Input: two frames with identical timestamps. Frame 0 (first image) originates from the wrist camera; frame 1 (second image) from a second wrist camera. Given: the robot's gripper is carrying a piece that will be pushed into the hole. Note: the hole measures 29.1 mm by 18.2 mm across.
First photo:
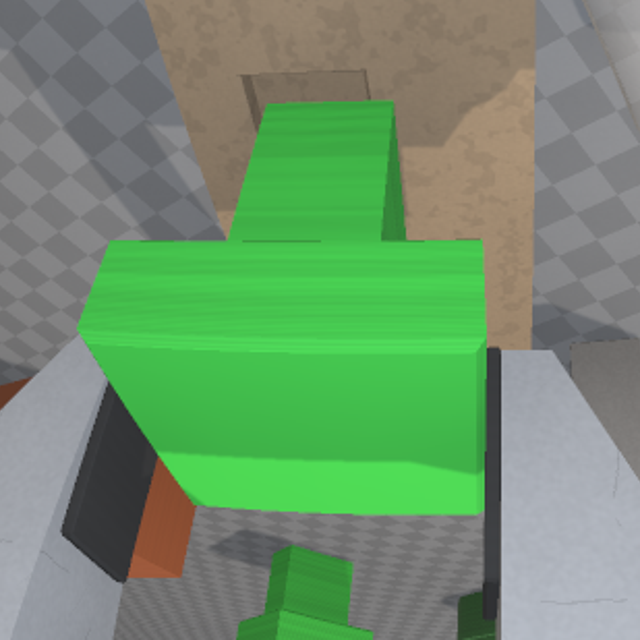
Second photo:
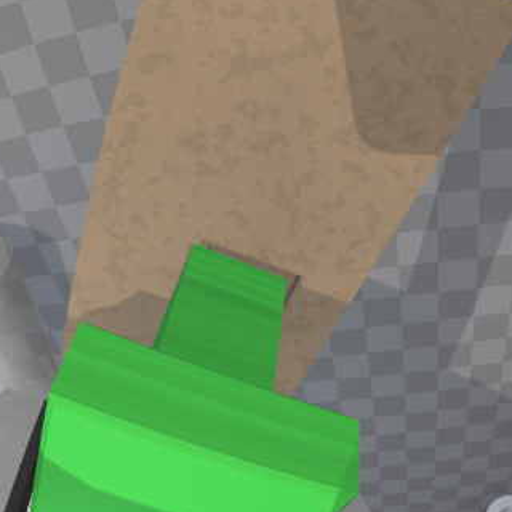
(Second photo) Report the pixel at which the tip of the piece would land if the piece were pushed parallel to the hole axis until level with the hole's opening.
(216, 302)

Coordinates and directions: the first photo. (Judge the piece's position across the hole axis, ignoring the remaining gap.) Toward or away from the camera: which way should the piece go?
Toward the camera

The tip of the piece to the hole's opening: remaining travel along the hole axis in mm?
3 mm

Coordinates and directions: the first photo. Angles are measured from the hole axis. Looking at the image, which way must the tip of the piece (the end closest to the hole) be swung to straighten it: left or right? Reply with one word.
right

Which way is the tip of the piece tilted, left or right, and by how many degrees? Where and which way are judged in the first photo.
Left, 2 degrees

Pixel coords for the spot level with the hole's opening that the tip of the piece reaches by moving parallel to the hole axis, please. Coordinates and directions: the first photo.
(344, 163)

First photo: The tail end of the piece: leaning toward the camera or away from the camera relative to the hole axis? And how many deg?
toward, 1 degree

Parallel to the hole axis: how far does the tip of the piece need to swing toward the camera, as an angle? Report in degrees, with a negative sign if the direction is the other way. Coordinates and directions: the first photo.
+1

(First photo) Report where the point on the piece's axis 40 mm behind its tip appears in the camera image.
(309, 411)

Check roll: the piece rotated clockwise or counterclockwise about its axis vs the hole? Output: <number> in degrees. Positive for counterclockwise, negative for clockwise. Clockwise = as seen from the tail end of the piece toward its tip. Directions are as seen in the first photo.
-2

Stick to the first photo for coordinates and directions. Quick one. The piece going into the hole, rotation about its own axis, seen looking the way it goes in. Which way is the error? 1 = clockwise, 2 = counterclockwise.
1

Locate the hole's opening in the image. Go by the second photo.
(232, 316)

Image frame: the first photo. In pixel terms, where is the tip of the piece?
(341, 178)

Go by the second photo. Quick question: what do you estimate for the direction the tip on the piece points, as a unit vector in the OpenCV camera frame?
[0.07, -0.64, 0.77]

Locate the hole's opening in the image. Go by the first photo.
(317, 153)

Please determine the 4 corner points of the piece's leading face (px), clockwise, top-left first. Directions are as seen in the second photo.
(193, 243), (286, 279), (232, 374), (152, 345)

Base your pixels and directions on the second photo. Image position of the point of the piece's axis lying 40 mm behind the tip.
(172, 494)

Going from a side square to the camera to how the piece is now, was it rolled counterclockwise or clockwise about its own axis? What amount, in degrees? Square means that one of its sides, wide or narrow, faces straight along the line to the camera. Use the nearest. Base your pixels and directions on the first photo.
counterclockwise, 13 degrees

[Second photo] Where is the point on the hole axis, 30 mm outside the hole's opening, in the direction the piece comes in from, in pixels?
(214, 438)

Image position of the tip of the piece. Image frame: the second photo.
(214, 314)

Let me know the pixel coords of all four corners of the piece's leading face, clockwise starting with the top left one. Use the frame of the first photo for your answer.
(266, 103), (393, 100), (407, 243), (298, 244)

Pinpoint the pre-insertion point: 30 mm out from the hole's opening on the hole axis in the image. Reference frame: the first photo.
(278, 310)
